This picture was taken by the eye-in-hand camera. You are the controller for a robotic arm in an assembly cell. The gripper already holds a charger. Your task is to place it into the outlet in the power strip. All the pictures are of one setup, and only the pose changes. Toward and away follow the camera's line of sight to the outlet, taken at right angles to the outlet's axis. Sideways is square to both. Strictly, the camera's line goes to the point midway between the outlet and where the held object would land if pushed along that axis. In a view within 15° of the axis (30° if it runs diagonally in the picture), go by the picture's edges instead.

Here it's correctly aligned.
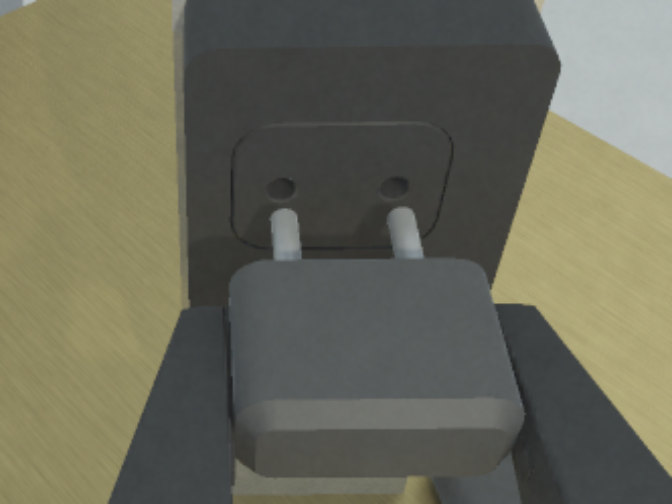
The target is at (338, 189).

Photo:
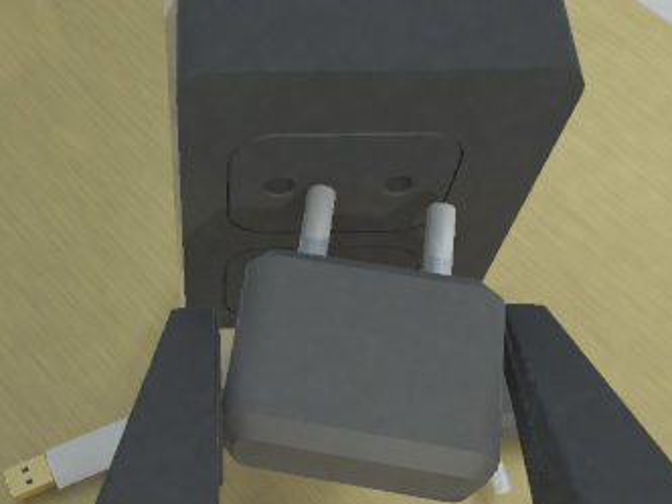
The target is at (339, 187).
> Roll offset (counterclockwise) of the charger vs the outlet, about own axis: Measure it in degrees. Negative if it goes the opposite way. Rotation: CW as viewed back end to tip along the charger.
0
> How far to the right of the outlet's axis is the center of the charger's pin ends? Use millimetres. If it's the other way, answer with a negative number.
6.4
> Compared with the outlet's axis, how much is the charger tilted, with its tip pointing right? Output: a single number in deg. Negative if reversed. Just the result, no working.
11
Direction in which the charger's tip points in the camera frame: [0.19, -0.86, 0.47]

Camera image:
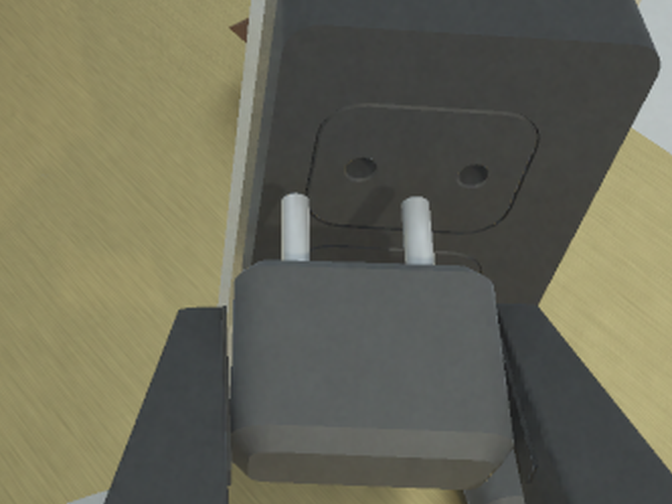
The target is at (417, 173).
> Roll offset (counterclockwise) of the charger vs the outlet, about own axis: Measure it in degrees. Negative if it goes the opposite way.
3
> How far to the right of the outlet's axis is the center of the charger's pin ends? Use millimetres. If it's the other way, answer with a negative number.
-10.5
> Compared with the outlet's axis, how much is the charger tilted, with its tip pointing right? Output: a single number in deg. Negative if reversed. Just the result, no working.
2
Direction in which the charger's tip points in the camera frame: [0.05, -0.85, 0.52]

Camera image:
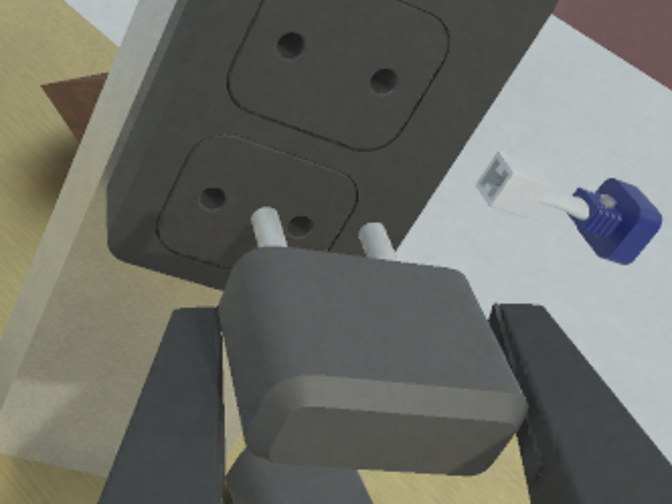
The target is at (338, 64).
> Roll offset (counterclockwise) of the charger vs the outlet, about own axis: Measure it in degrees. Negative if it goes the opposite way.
9
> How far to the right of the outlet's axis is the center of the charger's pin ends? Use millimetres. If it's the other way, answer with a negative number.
-13.1
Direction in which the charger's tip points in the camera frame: [-0.12, -0.67, 0.73]

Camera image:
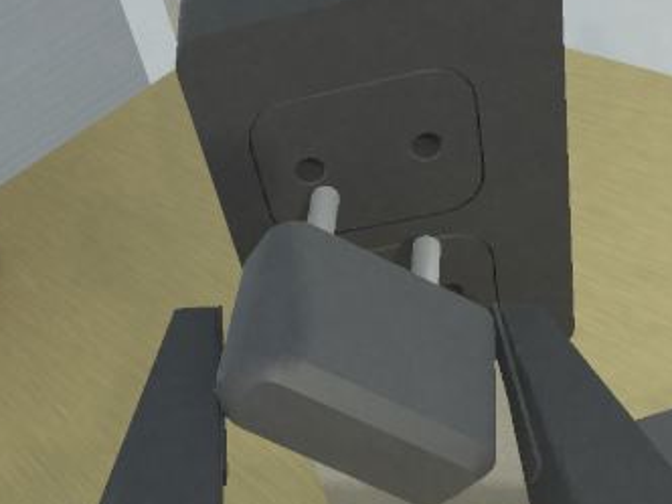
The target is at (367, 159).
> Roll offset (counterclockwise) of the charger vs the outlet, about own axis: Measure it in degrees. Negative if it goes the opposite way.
-40
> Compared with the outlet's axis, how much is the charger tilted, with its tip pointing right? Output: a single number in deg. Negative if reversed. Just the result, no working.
11
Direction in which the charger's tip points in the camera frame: [0.21, -0.70, 0.68]

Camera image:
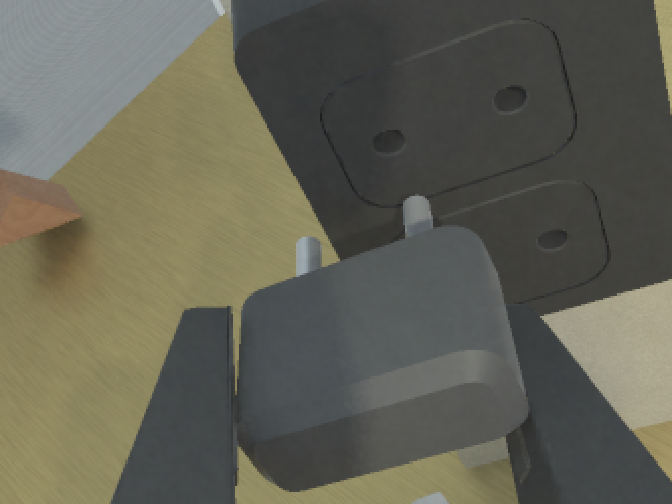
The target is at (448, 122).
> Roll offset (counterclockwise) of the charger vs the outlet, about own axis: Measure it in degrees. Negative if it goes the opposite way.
4
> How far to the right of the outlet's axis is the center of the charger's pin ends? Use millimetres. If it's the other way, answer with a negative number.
-16.8
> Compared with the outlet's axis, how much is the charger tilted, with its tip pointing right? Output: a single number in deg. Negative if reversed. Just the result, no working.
3
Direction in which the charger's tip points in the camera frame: [0.08, -0.65, 0.75]

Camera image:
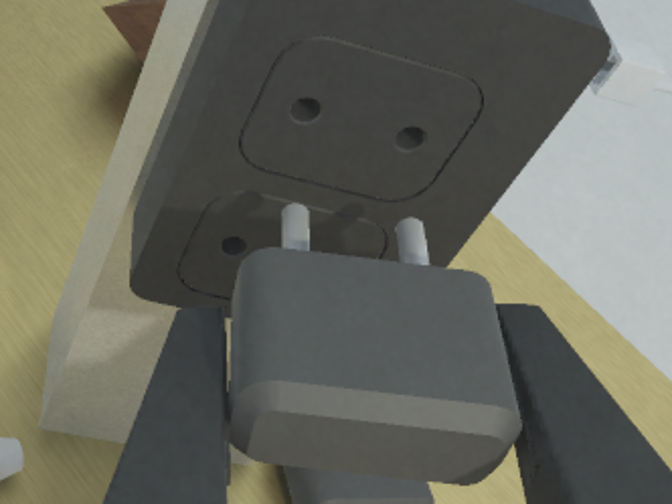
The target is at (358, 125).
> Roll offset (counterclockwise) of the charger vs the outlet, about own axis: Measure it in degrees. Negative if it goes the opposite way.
12
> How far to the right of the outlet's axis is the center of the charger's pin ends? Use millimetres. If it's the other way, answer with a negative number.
-3.6
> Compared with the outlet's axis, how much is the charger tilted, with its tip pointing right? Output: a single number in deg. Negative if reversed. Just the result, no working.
3
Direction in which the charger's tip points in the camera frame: [0.06, -0.71, 0.71]

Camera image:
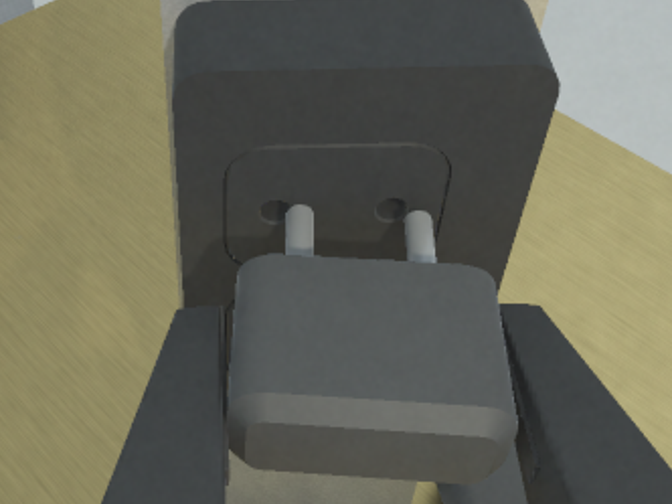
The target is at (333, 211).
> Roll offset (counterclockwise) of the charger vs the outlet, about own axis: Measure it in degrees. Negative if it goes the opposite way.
-1
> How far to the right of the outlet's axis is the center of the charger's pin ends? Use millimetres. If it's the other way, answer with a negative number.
3.9
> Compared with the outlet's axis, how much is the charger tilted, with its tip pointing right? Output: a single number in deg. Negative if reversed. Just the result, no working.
5
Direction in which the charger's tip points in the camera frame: [0.09, -0.74, 0.67]
